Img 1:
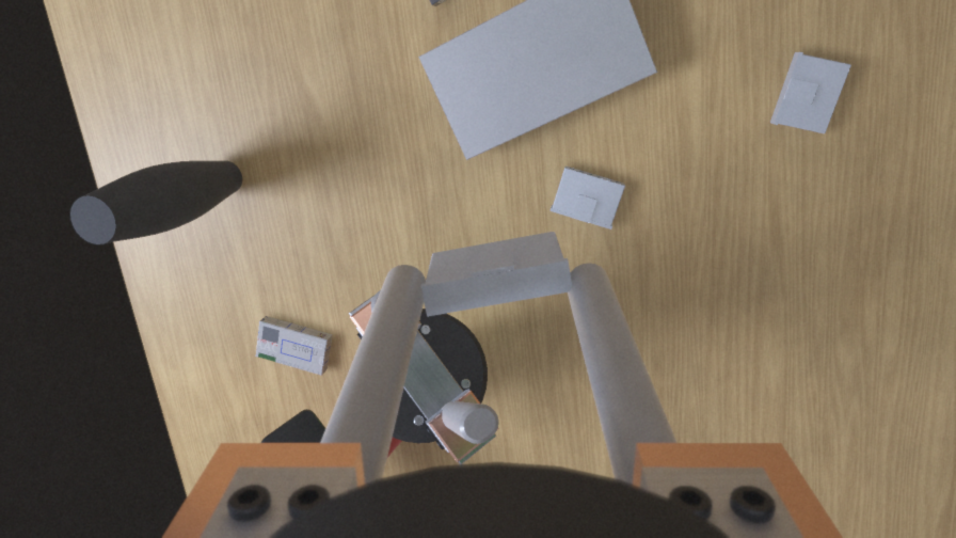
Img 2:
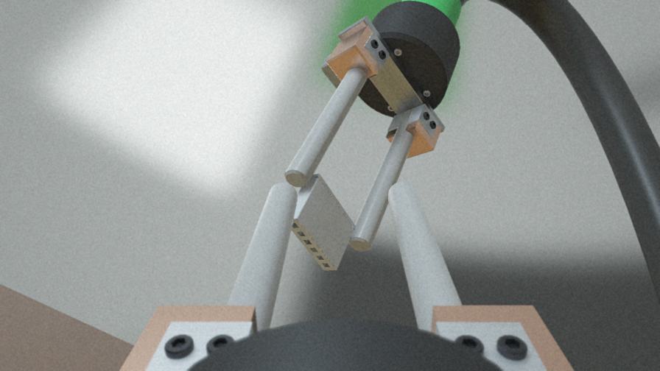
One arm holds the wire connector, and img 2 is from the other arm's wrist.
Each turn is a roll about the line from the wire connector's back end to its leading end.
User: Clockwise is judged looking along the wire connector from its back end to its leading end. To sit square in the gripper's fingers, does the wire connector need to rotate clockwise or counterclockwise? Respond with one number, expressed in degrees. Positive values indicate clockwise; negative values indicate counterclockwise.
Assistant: 10
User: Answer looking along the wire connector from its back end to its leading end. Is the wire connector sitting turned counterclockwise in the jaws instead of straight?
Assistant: yes
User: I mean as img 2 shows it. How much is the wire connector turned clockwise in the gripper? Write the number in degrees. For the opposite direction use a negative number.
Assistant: 10
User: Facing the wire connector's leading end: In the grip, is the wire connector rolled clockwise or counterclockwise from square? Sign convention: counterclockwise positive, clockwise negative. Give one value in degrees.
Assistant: -10
